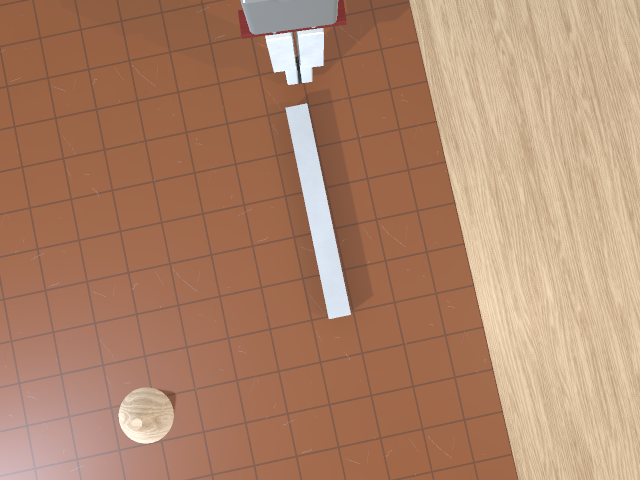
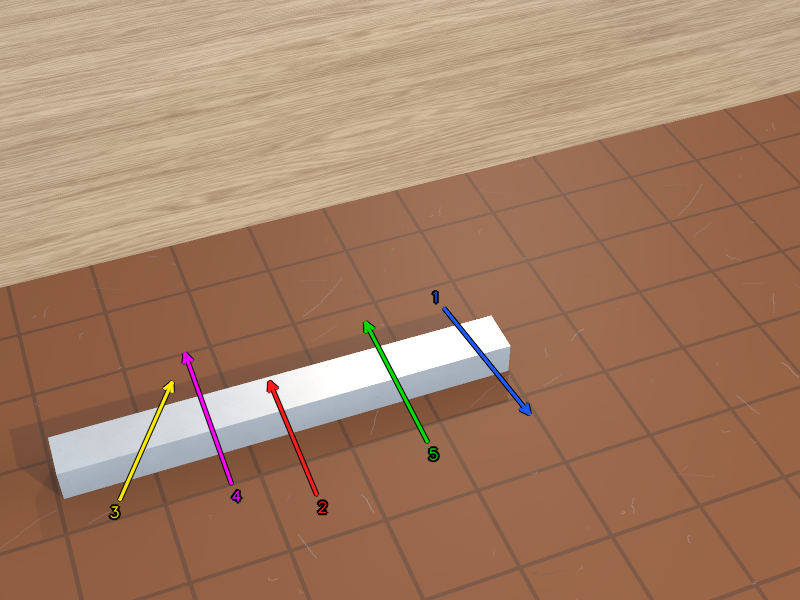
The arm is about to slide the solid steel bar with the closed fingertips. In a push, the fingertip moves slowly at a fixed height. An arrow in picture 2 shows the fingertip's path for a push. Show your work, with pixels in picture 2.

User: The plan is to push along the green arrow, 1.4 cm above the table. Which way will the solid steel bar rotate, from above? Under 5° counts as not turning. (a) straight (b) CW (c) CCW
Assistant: Center of mass: (288, 402)
Path: (427, 441) to (365, 322)
Looking along the push, its line passes 5.6 cm right of the center of mass.
Pushing on the right turns it counterclockwise.
Answer: c
